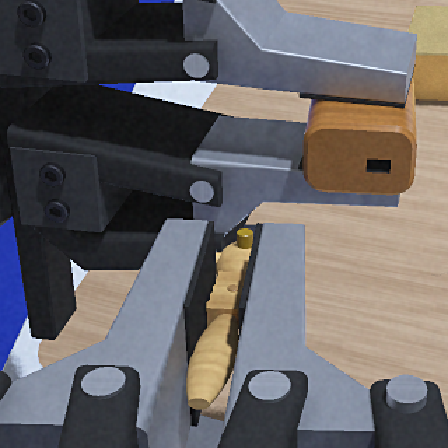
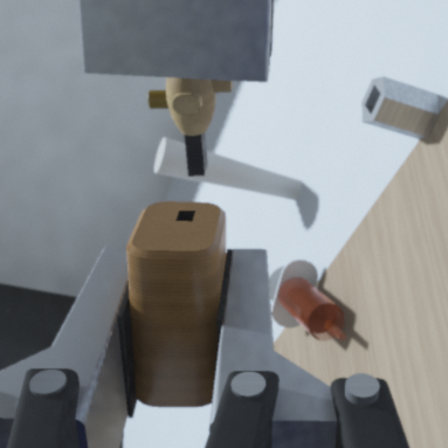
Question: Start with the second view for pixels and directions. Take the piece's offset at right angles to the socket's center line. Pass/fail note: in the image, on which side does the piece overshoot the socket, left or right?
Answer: Right
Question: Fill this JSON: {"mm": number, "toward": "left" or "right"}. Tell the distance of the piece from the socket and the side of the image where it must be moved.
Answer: {"mm": 2, "toward": "left"}
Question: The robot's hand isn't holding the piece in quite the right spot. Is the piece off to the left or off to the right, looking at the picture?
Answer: It's off to the right.
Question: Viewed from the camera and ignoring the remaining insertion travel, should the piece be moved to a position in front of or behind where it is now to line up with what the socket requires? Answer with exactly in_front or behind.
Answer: behind
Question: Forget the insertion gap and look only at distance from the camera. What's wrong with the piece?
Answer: Too close to the camera.
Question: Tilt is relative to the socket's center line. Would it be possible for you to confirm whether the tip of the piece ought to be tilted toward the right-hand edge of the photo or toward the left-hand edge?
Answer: It ought to be tilted toward the left-hand edge.
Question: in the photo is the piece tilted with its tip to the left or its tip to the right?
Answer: right
